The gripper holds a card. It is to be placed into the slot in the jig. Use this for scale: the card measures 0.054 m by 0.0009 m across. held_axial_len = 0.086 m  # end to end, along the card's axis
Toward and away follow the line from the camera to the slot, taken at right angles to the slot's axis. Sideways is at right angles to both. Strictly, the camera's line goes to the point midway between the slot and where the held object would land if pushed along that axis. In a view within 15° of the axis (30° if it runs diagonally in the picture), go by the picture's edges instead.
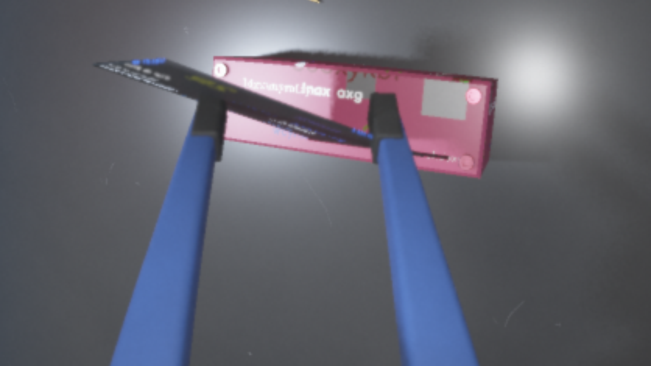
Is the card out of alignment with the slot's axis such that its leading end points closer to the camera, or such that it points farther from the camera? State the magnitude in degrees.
Closer, 17°
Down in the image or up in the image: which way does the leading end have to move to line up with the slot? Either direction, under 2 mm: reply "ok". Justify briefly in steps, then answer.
Leading end at (362,146), slot at (376,147)
Gap along the axis ≈ 19.7 mm
Pushed straight in, it lands at (378,138)
Its miss has a component of 7.1 px up in the image
Scale that way ≈ 2.73 px/mm
Offset = 7.1 / 2.73 = 2.6 mm
=> Down
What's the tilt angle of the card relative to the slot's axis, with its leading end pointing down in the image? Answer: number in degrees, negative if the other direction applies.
31
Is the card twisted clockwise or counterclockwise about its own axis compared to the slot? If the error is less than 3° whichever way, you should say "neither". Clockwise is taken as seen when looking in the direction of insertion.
neither
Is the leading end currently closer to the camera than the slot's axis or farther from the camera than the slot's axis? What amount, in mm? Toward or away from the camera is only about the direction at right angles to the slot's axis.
Closer, 2.6 mm
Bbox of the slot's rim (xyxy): [310, 136, 446, 159]
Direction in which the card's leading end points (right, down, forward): [0.74, 0.26, 0.63]
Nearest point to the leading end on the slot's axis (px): (359,156)
